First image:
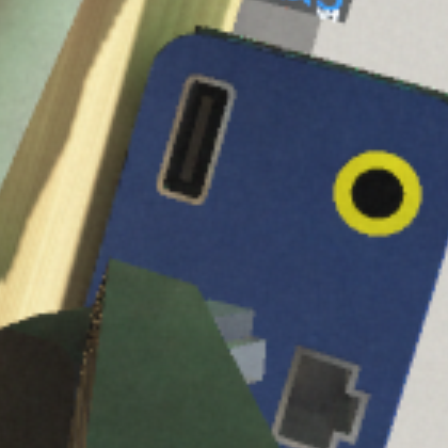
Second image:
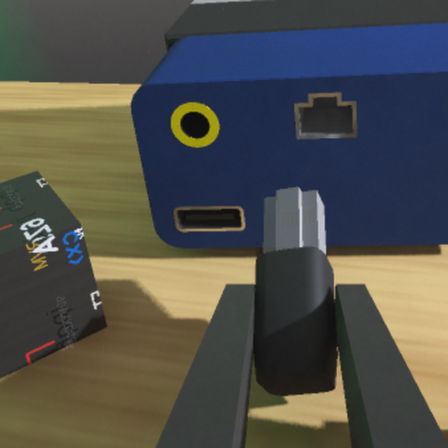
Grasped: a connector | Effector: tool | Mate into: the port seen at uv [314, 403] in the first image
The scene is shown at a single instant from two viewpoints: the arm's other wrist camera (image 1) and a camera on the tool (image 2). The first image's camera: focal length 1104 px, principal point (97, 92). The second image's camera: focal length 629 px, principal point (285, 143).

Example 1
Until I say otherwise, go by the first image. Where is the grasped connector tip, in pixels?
(228, 349)
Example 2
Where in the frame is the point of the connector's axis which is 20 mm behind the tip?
(135, 371)
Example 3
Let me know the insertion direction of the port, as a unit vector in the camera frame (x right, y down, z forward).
[0.22, -0.03, 0.97]
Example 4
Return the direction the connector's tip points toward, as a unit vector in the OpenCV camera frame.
[0.62, 0.06, 0.78]
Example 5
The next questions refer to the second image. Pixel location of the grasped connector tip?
(294, 201)
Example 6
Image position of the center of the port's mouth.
(325, 120)
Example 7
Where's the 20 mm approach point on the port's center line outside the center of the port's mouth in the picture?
(323, 161)
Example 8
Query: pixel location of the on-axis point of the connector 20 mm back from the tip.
(295, 286)
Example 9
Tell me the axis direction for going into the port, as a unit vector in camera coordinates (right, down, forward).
[0.08, -0.44, 0.89]
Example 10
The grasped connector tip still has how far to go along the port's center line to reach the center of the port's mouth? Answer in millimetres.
14 mm
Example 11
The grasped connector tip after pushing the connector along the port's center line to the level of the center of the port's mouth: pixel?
(298, 171)
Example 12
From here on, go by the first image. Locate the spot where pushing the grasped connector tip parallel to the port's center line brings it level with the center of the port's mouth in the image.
(238, 324)
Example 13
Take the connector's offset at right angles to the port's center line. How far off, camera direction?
8 mm too close to the camera.
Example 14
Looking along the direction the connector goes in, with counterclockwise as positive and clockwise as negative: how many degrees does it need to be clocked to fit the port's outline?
-11°
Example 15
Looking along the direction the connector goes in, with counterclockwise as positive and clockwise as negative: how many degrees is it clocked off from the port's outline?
11°
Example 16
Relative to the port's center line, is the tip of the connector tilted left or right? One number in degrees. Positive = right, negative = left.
+26
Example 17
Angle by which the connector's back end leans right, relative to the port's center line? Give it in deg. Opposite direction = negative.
-26
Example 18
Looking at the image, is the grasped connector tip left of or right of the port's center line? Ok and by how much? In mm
13 mm left
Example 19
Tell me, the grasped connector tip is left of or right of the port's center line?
left
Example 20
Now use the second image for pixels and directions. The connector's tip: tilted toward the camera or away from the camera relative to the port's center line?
toward
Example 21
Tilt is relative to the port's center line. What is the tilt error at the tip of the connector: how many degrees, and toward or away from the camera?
25° toward the camera
